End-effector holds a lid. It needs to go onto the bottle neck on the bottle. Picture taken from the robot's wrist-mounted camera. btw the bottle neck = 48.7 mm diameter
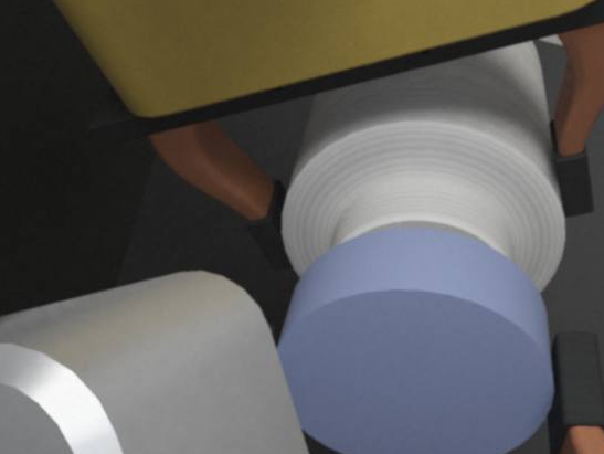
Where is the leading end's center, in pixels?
[418, 330]
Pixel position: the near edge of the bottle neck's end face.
[424, 220]
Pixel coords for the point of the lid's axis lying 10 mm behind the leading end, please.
[414, 365]
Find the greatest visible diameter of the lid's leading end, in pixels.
257
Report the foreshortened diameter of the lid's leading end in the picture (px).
180
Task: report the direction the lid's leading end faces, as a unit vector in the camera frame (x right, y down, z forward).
[0.06, -0.70, 0.71]
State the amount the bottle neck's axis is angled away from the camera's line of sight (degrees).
46
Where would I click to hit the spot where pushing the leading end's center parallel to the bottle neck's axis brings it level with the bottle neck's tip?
[423, 243]
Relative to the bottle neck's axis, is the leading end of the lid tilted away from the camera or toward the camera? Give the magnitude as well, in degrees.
3 degrees away
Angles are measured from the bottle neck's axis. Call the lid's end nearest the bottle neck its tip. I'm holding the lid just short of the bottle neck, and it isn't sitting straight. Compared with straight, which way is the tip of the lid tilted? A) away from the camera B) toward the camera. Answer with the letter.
A
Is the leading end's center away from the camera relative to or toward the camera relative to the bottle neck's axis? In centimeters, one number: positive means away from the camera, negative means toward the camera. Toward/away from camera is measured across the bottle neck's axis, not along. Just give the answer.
-1.6
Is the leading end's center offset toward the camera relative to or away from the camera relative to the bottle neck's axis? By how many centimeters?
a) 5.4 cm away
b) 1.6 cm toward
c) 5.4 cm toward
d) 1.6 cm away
b
